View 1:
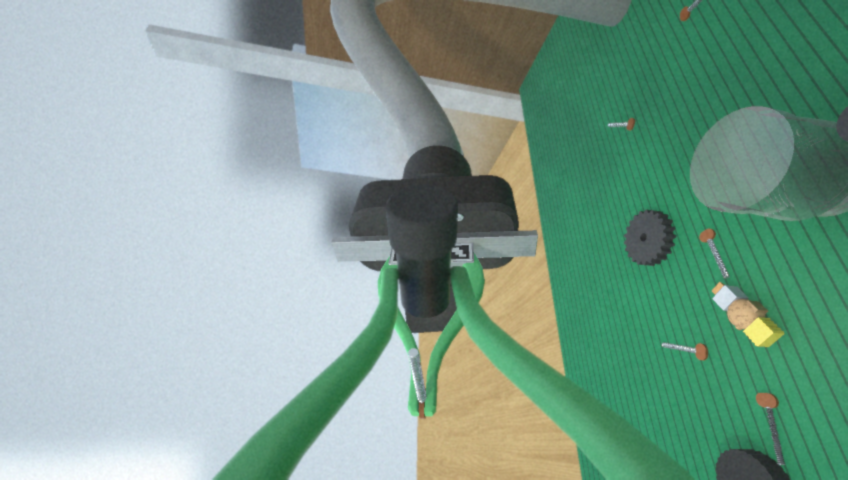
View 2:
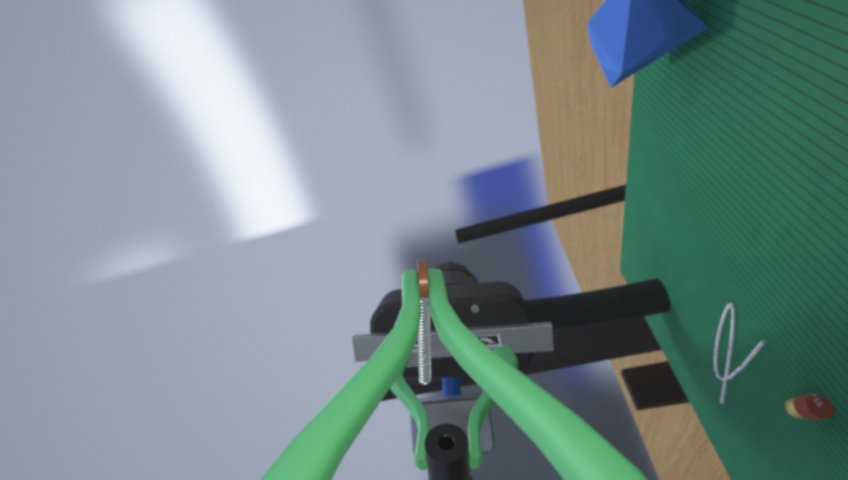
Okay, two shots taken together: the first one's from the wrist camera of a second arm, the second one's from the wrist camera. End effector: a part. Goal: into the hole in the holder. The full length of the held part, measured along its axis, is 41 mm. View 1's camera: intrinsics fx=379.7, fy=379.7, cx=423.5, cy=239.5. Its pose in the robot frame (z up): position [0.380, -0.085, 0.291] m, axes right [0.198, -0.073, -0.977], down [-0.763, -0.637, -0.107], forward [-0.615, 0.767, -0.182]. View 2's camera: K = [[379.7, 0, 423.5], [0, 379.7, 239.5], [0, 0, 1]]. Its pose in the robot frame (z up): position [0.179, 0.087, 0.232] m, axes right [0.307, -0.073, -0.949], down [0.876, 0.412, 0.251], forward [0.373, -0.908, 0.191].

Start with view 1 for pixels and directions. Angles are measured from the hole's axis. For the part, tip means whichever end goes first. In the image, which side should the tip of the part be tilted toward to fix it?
Right

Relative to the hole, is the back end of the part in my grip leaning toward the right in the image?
Yes
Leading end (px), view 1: (413, 352)
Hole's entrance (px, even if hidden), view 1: (425, 298)
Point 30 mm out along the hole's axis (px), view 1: (427, 353)
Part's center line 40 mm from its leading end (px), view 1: (423, 406)
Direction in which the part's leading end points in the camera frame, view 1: [-0.09, -0.77, -0.63]
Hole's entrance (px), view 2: (446, 442)
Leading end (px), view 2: (425, 380)
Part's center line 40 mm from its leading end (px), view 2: (422, 269)
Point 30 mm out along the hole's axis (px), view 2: (440, 376)
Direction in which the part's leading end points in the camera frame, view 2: [0.02, 0.91, 0.40]
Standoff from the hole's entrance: 29 mm
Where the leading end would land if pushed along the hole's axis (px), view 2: (432, 442)
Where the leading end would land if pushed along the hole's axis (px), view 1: (409, 299)

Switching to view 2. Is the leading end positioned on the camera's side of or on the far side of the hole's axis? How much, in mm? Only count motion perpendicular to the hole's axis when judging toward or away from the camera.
0 mm

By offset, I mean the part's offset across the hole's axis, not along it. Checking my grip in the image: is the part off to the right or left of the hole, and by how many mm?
Left, 5 mm

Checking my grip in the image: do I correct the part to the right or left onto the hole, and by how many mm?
Right, 5 mm
